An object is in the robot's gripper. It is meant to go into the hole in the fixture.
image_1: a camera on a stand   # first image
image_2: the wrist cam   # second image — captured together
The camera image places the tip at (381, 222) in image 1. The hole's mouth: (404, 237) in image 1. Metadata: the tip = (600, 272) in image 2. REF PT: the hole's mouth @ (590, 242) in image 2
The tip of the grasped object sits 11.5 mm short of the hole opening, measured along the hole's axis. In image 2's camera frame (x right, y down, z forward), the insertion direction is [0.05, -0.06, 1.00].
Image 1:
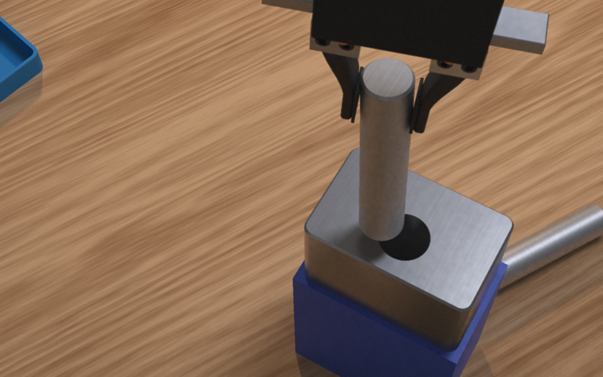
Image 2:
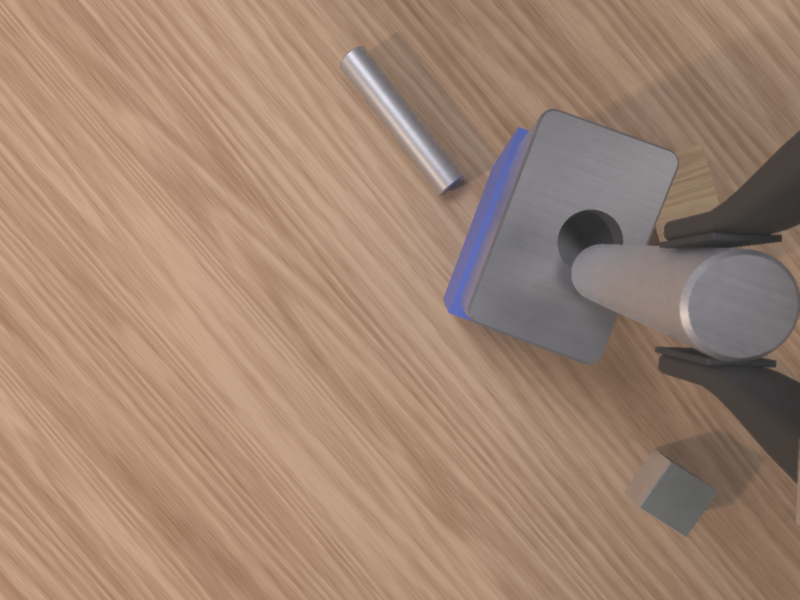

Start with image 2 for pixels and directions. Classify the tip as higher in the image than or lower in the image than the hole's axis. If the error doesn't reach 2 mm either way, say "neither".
lower
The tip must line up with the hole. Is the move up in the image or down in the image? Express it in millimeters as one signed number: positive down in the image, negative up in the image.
-11.2
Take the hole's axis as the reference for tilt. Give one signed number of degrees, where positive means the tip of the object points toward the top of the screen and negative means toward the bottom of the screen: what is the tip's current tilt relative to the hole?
2
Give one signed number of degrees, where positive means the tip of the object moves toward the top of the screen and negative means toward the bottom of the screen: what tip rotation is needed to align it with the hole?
-2
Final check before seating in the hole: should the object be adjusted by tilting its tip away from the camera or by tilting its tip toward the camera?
It should be adjusted by tilting its tip 3° toward the camera.
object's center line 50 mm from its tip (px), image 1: (384, 158)
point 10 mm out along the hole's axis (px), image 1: (406, 226)
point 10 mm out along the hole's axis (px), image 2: (598, 241)
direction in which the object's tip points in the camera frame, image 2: [0.11, -0.10, 0.99]
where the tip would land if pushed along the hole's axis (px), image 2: (590, 272)
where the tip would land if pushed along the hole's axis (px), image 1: (379, 234)
